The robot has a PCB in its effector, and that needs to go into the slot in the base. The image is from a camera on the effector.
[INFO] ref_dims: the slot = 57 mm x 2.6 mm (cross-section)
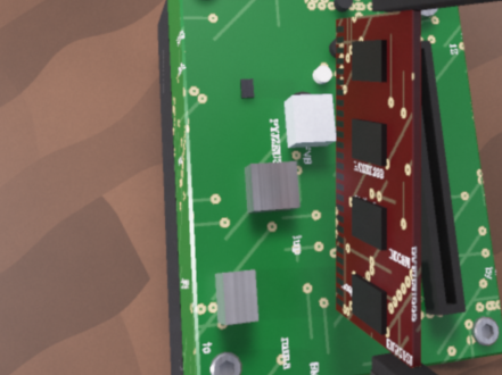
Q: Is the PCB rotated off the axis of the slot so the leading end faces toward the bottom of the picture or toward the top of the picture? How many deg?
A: up, 16°
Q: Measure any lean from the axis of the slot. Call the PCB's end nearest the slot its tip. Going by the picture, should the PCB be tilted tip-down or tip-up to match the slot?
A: tip-down
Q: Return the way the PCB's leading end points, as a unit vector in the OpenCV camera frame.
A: [-0.40, 0.00, 0.92]
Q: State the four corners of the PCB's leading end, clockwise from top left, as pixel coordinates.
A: (335, 23), (343, 23), (343, 304), (335, 305)
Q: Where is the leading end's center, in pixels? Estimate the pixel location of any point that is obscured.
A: (339, 164)
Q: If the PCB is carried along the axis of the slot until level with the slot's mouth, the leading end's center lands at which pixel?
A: (317, 174)
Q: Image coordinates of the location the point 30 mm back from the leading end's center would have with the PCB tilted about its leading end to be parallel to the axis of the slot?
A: (399, 137)
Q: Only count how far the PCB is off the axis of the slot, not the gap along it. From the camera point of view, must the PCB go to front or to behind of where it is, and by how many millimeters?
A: To behind, 26 mm
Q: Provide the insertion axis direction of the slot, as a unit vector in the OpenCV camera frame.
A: [-0.32, 0.27, 0.91]
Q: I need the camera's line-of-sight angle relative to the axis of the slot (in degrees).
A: 27°
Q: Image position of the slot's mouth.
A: (434, 171)
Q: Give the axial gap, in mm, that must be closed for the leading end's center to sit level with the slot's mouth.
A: 15 mm
